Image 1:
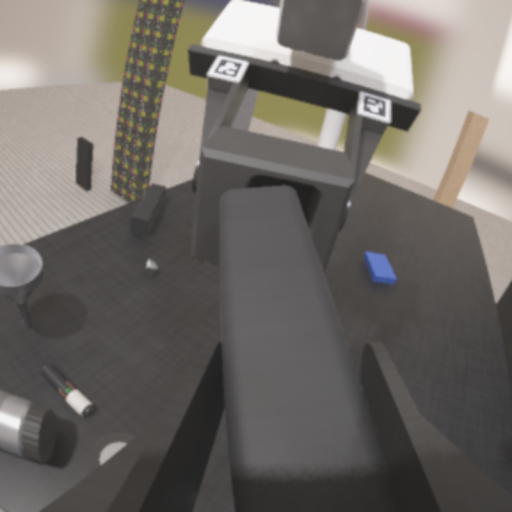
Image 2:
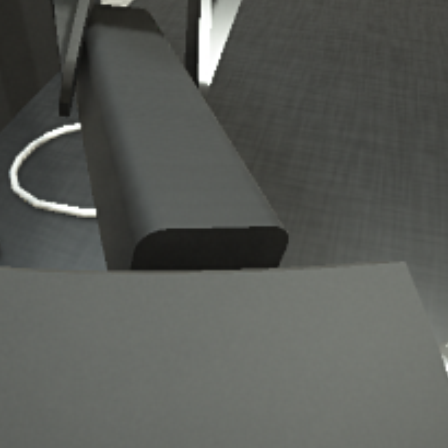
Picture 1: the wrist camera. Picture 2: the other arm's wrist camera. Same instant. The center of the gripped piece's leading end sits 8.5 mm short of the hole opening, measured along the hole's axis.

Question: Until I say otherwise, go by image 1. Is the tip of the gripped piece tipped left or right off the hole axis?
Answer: Left
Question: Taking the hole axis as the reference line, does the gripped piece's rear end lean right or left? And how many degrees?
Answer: Right, 13°
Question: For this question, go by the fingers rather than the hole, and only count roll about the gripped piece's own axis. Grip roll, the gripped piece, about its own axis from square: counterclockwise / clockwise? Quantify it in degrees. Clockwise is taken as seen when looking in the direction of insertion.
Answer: Clockwise, 1°
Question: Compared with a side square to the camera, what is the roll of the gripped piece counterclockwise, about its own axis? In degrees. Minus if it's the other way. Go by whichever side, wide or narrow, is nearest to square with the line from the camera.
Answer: -5
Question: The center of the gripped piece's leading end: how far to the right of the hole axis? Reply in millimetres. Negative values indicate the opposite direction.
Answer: -6.6
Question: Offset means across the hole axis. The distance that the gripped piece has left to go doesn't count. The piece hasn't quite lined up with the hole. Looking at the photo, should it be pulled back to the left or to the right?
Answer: It should be pulled back to the right.
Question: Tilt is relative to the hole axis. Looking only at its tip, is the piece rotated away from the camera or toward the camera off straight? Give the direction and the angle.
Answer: Toward the camera, 5°
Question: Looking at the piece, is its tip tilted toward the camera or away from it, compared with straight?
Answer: toward
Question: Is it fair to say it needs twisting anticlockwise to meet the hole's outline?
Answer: No
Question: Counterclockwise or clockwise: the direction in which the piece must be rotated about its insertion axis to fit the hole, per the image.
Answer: clockwise
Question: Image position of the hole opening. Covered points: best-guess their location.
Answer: x=279, y=214
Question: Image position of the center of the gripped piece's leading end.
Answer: x=259, y=219
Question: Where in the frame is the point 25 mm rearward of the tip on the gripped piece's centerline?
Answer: x=267, y=270
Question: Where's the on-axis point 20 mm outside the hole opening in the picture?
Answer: x=274, y=244
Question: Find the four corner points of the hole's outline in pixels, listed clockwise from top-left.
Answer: x=250, y=174, x=323, y=189, x=306, y=249, x=239, y=235
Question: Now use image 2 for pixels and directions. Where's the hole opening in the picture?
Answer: x=163, y=334
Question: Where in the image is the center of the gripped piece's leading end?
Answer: x=203, y=286
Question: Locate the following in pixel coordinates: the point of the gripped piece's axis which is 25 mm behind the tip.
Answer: x=167, y=194
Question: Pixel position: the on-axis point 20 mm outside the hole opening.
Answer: x=162, y=240
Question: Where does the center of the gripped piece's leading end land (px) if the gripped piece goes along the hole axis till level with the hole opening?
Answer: x=206, y=330
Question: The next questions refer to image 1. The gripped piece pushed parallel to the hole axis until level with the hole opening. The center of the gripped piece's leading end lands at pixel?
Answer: x=262, y=207
